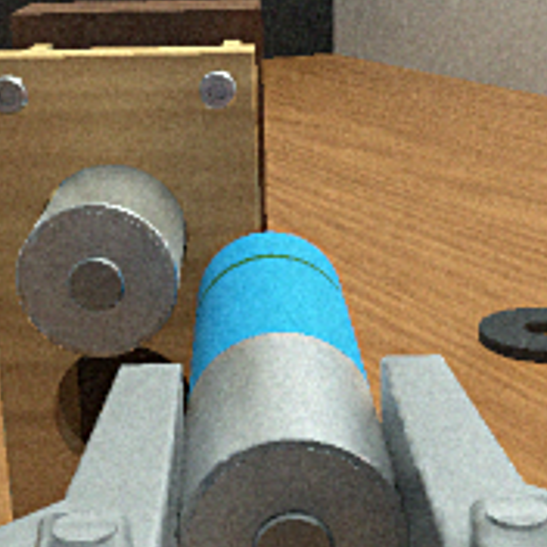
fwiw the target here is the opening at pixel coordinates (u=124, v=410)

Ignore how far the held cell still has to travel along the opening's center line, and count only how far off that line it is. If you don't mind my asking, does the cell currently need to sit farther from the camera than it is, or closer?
farther
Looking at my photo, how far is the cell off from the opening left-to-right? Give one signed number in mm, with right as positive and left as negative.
+20.3 mm
